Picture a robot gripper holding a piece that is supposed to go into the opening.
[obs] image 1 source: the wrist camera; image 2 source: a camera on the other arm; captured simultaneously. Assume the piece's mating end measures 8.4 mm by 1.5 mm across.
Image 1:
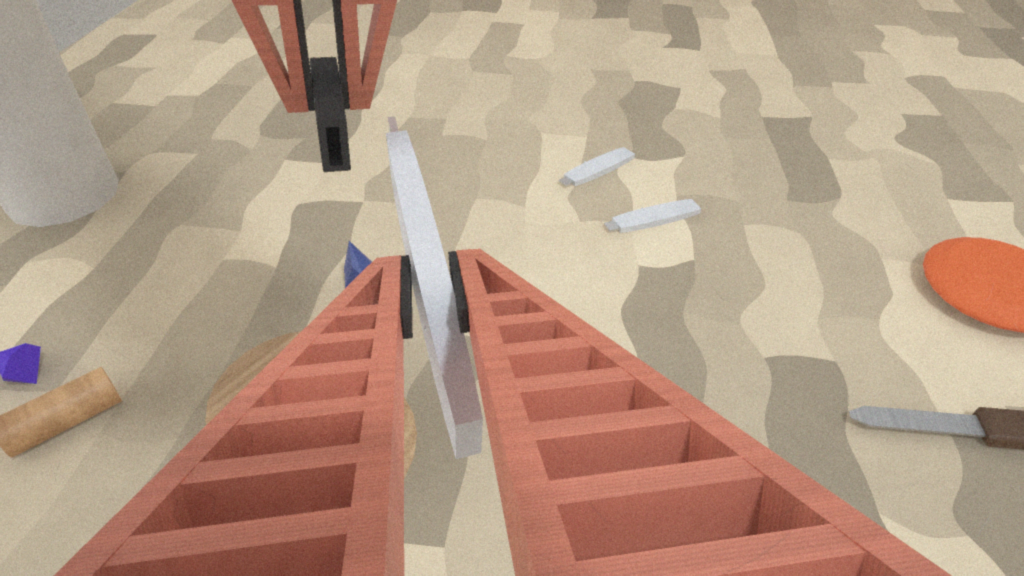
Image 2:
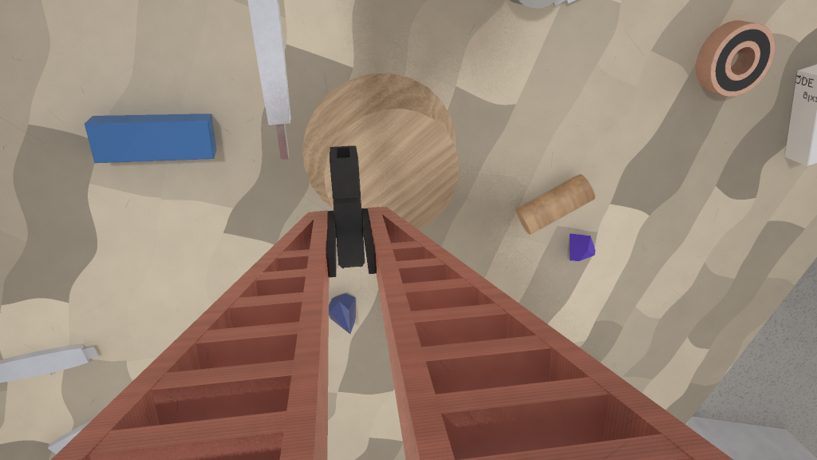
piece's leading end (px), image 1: (392, 132)
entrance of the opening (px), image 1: (334, 146)
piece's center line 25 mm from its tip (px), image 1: (415, 223)
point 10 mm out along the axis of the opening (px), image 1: (338, 179)
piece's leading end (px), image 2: (285, 156)
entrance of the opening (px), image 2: (343, 152)
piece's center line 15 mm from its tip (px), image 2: (274, 79)
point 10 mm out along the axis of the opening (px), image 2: (339, 103)
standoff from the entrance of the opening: 0.4 mm
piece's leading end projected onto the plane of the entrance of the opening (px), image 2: (285, 159)
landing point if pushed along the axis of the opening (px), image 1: (392, 131)
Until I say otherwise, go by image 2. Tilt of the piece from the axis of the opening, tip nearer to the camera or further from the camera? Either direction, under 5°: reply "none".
none
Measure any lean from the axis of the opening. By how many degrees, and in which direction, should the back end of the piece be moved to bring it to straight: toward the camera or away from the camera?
4°, toward the camera
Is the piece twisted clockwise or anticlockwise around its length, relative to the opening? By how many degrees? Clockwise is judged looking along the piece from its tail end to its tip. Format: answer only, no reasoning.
anticlockwise, 4°
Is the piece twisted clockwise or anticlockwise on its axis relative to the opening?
anticlockwise
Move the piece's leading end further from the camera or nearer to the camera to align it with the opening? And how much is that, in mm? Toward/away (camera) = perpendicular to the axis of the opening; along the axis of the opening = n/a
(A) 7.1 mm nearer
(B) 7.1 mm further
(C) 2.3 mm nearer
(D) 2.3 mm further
D
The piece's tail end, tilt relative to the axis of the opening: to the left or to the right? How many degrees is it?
left, 1°
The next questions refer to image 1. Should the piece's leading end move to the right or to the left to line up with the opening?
left
